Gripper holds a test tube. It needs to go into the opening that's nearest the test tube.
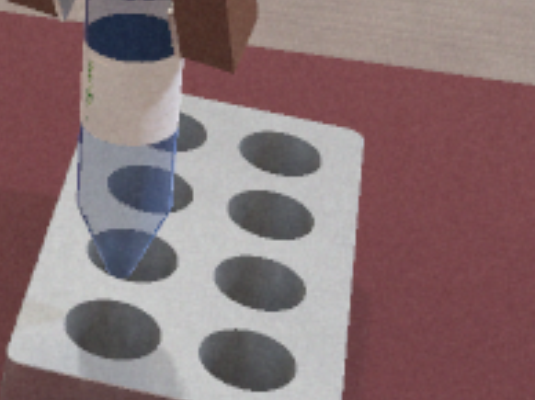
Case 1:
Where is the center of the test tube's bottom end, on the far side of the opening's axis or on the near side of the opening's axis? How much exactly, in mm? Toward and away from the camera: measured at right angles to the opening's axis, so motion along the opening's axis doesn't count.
4.5 mm to the far side
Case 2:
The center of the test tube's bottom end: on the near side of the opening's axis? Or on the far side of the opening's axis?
Far side
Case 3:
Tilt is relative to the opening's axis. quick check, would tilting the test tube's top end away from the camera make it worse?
no
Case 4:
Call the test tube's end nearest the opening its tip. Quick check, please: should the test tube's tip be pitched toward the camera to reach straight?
Yes
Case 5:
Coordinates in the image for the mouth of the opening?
(112, 329)
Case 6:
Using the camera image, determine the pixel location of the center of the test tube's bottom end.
(119, 271)
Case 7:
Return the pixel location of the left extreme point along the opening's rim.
(64, 319)
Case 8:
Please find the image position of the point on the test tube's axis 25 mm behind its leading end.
(124, 188)
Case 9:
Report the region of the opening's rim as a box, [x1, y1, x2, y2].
[64, 299, 161, 360]
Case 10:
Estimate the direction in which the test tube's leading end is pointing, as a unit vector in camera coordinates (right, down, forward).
[-0.02, 0.87, 0.50]
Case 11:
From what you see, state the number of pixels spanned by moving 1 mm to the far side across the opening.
2.4
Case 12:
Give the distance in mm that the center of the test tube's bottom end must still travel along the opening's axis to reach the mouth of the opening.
14.6 mm
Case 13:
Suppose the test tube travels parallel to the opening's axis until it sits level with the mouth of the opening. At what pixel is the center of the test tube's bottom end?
(111, 318)
